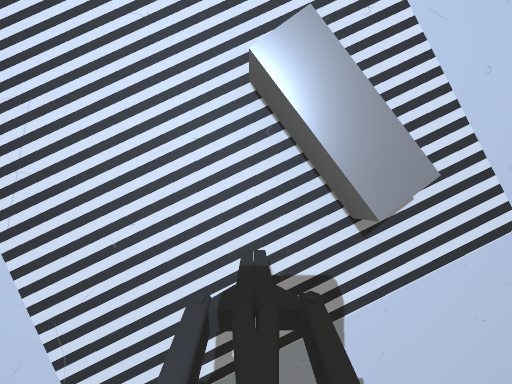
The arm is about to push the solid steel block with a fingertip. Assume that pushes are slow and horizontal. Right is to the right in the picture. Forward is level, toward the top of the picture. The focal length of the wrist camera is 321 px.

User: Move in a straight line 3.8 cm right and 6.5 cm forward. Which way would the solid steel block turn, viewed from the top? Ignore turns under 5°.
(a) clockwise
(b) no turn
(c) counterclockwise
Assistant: b

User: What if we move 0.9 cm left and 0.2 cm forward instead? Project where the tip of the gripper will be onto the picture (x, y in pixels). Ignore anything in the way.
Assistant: (233, 254)

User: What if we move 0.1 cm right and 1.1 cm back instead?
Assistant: (256, 283)

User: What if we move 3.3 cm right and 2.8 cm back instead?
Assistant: (325, 319)

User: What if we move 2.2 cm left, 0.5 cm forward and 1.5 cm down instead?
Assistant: (209, 244)

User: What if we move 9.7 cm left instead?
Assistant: (40, 260)
